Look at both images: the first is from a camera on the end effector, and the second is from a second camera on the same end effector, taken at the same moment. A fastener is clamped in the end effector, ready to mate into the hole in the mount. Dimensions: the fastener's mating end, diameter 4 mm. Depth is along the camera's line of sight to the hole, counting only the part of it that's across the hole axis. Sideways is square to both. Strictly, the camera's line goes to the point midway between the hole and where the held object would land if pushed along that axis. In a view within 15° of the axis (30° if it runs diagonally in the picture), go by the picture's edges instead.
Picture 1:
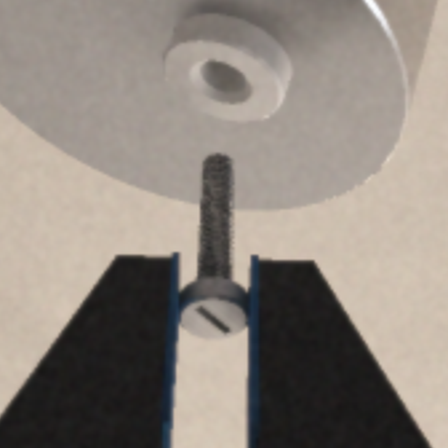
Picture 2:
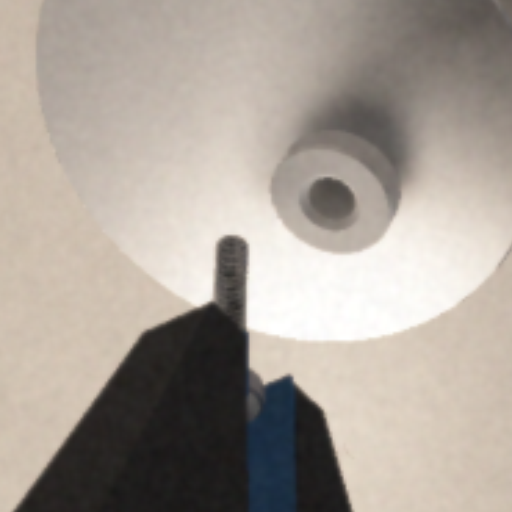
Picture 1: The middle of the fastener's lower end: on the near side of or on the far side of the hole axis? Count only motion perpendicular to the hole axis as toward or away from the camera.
Far side
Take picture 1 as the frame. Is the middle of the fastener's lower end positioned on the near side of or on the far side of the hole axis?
Far side
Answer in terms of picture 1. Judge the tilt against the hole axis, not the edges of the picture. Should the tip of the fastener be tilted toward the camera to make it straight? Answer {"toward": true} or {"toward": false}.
{"toward": true}
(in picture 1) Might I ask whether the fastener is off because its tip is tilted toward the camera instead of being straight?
No
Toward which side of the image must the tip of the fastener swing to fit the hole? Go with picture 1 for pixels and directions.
Right
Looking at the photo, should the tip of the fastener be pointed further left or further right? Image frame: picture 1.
It should be pointed further right.
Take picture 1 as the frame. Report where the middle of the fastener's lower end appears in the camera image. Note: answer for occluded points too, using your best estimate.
(218, 164)
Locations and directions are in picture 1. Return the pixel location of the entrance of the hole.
(220, 82)
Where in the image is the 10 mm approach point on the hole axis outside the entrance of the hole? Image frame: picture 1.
(191, 152)
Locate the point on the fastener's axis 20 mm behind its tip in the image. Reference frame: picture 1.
(214, 290)
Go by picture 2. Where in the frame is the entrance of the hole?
(329, 202)
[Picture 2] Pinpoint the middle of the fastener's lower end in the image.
(232, 246)
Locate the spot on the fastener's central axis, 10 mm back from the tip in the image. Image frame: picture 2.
(229, 307)
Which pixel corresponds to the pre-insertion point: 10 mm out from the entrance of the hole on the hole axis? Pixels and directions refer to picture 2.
(299, 252)
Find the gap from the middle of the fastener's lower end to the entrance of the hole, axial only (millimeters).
2.2 mm
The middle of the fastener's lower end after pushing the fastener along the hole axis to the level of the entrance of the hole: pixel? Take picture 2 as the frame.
(239, 235)
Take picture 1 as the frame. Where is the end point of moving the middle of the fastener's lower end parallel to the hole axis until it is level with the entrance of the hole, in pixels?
(224, 149)
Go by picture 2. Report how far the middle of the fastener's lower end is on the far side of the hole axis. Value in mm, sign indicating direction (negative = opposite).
11.3
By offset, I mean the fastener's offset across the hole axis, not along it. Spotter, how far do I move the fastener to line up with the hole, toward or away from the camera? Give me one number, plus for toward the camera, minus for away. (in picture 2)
+11.3 mm
